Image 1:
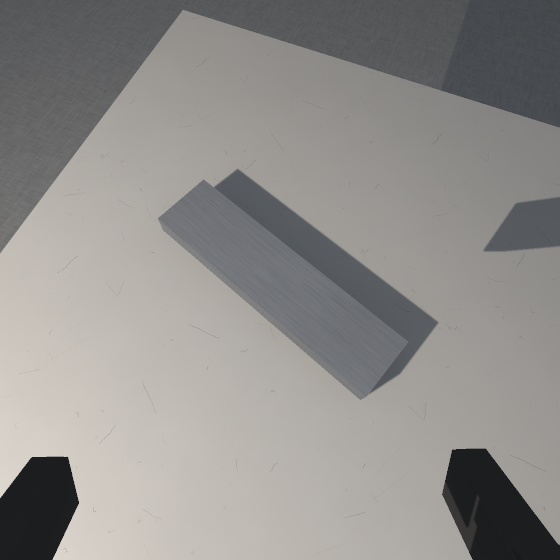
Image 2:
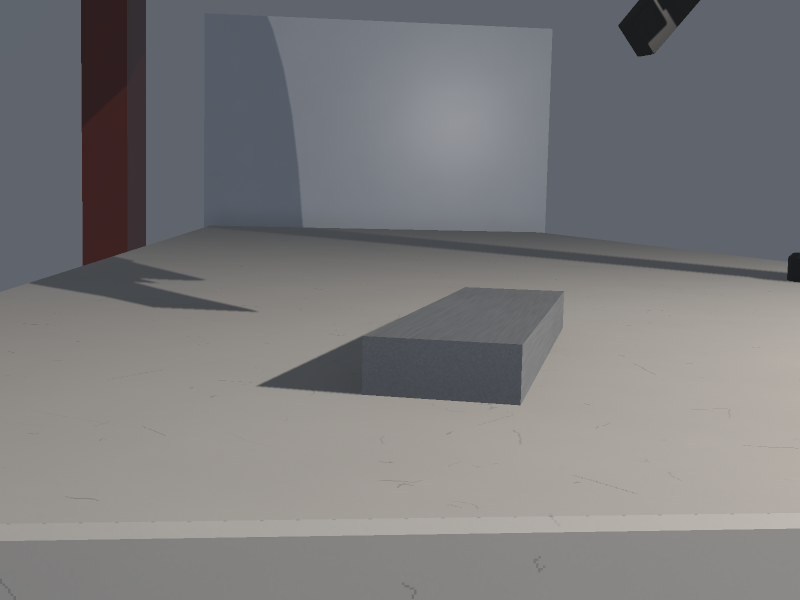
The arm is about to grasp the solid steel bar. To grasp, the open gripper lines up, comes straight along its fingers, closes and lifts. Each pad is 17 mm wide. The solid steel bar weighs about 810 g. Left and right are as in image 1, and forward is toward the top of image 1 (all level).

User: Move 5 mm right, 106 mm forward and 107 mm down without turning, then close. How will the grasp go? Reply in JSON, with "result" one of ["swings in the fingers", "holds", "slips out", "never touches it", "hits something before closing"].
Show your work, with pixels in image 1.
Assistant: Open fingertips: (190, 275) and (356, 275)
Their height above the table: 13 mm
Way in: clear.
The fingers overlap it by 12 mm from their tips.
They meet a corner or a slope.
That's too steep for friction to hold.
Answer: {"result": "slips out"}

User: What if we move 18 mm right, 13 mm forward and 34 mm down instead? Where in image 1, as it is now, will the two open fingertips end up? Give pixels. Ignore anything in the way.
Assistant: (171, 432) and (450, 427)
